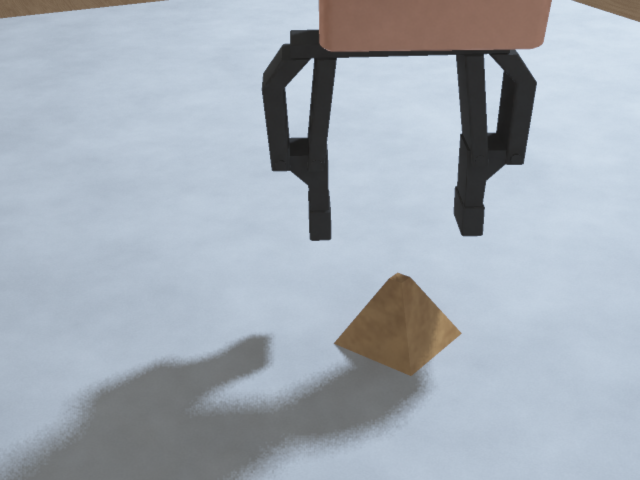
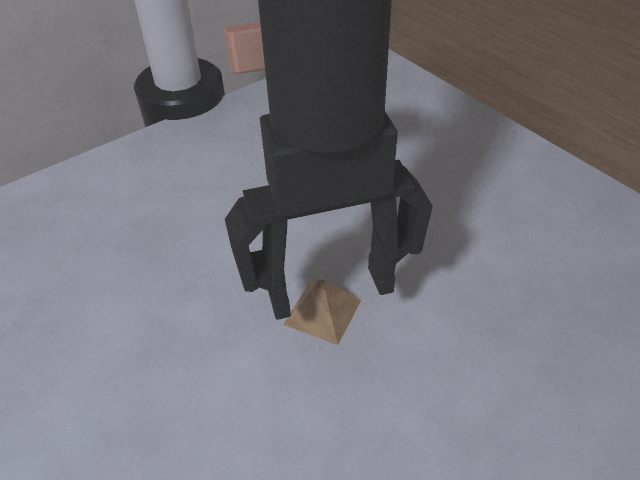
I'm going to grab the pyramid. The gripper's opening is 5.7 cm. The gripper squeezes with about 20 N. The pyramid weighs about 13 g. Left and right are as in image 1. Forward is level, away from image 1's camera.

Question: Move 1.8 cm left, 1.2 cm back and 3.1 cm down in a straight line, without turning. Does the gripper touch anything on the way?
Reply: Yes.
